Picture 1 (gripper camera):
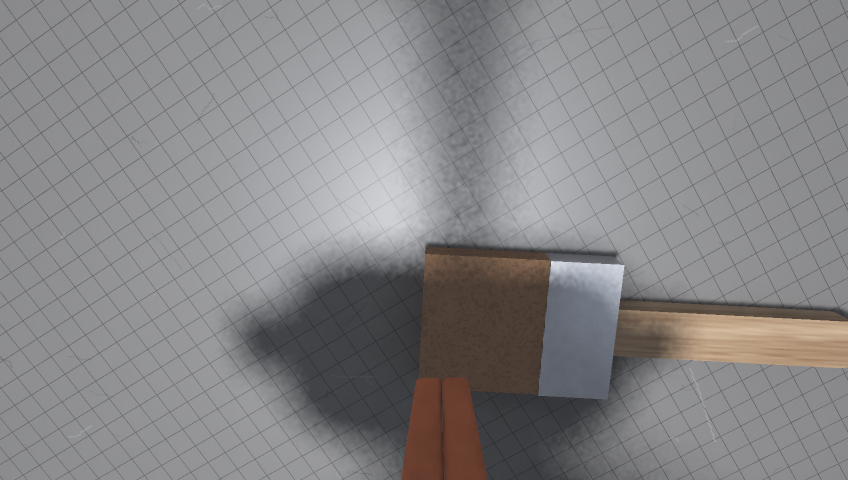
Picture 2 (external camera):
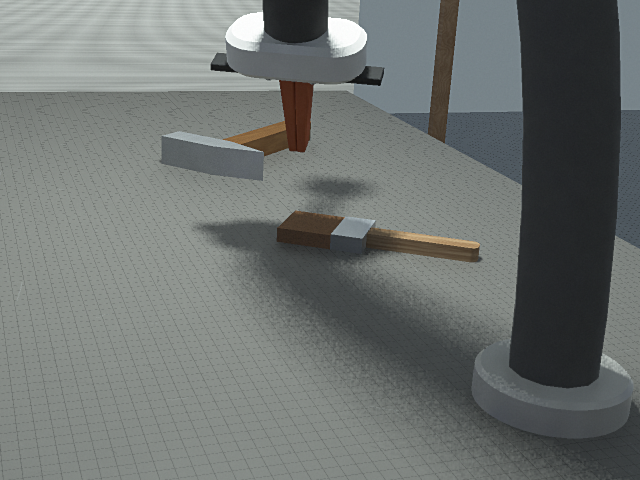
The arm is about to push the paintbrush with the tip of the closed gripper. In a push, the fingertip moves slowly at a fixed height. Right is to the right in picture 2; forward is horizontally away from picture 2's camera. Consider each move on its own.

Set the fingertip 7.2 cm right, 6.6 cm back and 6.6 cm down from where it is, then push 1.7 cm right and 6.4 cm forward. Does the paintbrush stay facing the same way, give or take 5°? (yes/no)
no

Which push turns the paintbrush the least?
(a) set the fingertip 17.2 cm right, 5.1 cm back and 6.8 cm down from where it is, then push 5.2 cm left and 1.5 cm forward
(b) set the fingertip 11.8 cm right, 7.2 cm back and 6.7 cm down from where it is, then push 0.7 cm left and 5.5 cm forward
(a)

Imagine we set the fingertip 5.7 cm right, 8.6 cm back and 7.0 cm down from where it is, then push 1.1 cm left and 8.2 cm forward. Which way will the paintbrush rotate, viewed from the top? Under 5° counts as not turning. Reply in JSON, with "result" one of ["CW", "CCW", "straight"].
{"result": "CW"}

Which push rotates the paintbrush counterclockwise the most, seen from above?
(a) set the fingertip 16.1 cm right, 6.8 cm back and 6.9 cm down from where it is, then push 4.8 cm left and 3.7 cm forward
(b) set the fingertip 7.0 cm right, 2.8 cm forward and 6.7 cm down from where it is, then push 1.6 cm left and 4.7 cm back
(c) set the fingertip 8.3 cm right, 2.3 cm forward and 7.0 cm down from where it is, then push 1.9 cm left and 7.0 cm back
(a)

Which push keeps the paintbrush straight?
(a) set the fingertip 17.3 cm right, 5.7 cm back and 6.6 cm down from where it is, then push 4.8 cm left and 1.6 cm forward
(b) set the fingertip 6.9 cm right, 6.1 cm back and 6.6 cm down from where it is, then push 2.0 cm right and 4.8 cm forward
(a)

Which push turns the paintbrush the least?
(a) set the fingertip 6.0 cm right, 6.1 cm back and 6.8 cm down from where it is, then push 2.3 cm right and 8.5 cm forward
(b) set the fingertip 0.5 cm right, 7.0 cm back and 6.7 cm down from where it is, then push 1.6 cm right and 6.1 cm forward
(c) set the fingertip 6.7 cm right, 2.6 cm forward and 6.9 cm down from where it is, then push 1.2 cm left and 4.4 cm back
(c)

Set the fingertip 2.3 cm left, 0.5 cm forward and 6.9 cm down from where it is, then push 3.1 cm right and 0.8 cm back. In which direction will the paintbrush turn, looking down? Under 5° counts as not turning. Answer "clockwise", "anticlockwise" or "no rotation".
no rotation
